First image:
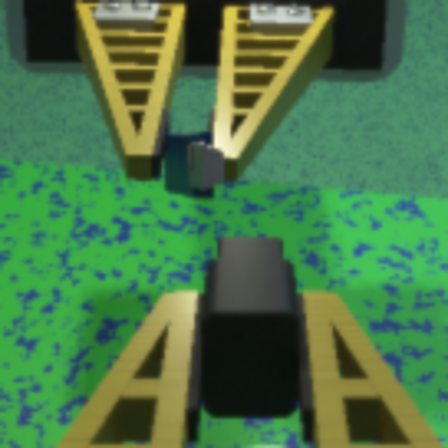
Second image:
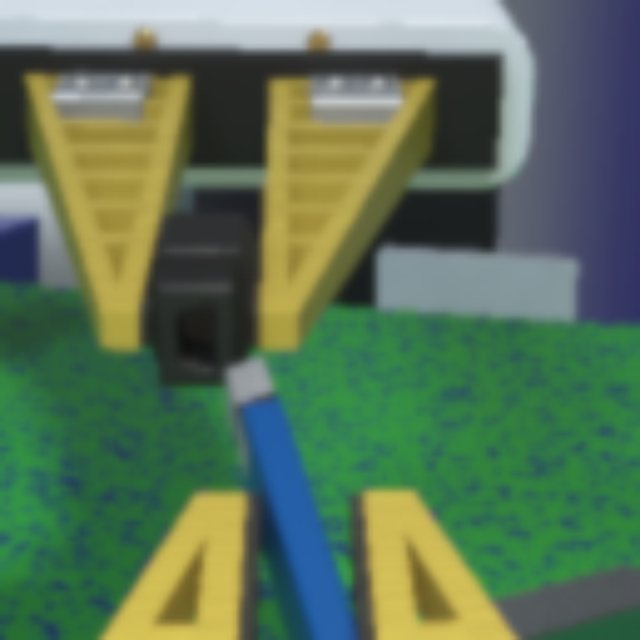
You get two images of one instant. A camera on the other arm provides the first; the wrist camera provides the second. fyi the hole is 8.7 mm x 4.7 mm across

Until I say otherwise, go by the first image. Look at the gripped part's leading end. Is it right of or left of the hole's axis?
left
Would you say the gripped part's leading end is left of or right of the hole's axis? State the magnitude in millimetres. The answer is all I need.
left, 7.0 mm
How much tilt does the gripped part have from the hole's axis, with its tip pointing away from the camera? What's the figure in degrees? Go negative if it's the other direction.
-23
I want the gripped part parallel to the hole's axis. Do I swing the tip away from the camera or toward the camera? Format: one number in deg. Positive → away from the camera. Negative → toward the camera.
+23
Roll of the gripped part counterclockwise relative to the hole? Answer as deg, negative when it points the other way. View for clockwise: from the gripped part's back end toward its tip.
+2
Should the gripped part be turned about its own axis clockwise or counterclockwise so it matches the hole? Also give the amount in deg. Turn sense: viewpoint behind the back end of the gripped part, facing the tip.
clockwise, 2 deg
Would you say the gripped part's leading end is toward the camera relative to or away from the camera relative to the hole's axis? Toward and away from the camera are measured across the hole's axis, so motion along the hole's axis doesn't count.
toward
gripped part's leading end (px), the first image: [212, 166]
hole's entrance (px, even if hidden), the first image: [250, 276]
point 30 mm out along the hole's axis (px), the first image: [250, 193]
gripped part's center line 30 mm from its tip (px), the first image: [181, 163]
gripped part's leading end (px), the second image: [243, 384]
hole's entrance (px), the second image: [196, 338]
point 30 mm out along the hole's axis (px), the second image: [179, 453]
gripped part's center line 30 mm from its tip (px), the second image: [316, 620]
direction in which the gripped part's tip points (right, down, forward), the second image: [-0.26, -0.65, 0.71]
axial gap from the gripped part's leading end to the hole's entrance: 26.9 mm
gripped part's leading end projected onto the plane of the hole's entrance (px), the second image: [250, 289]
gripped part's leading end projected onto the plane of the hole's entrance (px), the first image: [206, 237]
